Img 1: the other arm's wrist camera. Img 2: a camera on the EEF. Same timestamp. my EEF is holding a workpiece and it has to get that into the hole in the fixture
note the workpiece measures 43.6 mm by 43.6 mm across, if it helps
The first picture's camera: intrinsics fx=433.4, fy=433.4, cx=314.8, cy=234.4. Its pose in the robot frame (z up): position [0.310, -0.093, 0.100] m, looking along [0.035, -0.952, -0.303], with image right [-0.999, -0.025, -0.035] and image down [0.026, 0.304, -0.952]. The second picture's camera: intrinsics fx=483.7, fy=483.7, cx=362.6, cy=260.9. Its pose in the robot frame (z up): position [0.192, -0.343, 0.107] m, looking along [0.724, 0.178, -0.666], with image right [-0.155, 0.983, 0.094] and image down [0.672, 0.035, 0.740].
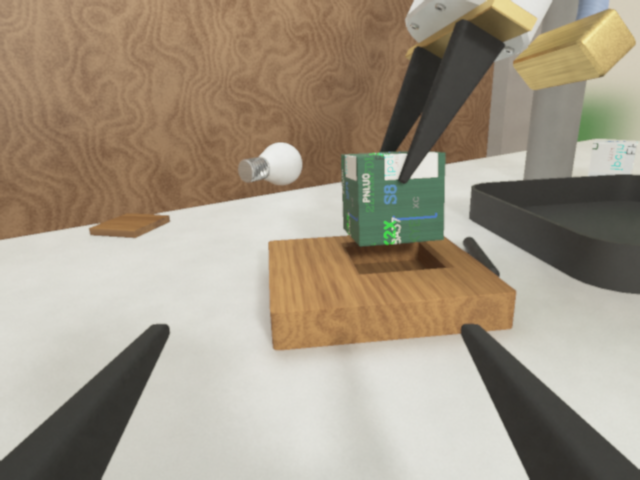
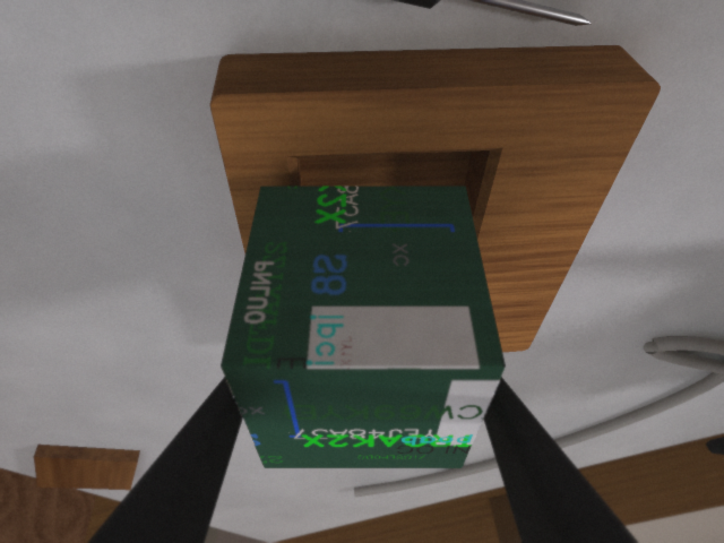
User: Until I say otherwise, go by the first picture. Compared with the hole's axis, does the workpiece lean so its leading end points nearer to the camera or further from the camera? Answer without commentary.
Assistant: nearer
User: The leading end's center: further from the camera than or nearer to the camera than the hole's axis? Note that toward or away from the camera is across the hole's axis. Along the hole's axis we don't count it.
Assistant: further
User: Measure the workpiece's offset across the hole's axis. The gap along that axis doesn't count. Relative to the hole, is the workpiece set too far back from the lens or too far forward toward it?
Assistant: Too far back from the lens, 7.7 mm.
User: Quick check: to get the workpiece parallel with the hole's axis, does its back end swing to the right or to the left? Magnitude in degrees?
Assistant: right, 1 degree
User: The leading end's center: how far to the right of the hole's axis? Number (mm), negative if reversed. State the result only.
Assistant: -1.7
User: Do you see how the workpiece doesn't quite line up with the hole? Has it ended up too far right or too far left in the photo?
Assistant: It's ended up too far left.
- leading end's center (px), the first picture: (389, 234)
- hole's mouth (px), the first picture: (392, 254)
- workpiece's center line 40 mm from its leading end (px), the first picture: (388, 160)
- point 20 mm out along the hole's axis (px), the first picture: (393, 218)
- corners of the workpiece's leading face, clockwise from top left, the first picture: (343, 229), (414, 224), (444, 240), (359, 246)
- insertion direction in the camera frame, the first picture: [0.04, 0.95, 0.30]
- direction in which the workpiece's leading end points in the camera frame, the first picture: [0.05, 0.98, 0.21]
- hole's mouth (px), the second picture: (390, 230)
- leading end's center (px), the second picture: (363, 254)
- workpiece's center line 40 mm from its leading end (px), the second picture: (363, 408)
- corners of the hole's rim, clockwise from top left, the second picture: (296, 163), (492, 155), (459, 280), (309, 289)
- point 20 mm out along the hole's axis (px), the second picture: (401, 290)
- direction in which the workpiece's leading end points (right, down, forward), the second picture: [0.00, -0.74, 0.67]
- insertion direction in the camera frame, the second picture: [-0.09, -0.74, 0.67]
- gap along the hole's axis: 8.6 mm
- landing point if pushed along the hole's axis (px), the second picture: (359, 230)
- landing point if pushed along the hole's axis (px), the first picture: (389, 249)
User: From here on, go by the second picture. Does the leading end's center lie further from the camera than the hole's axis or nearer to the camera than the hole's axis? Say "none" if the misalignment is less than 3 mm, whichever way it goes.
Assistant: none
